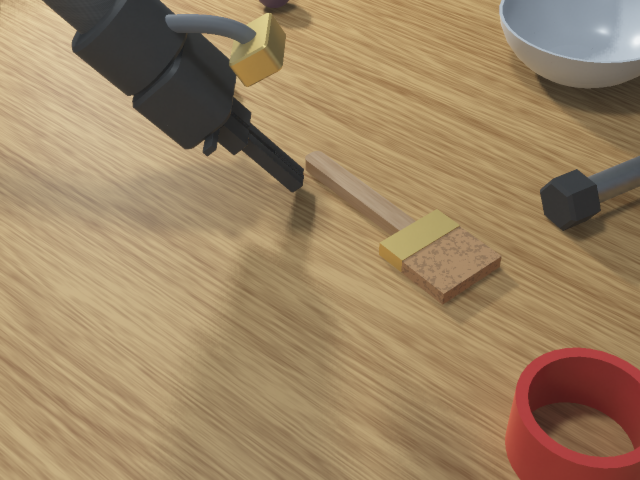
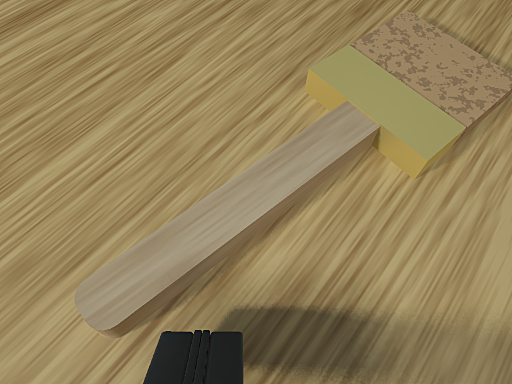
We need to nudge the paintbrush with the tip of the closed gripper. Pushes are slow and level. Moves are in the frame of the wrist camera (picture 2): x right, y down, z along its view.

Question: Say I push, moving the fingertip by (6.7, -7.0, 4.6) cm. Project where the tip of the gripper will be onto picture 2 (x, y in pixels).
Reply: (382, 133)

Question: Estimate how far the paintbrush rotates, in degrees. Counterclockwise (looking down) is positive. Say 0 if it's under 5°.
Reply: 0
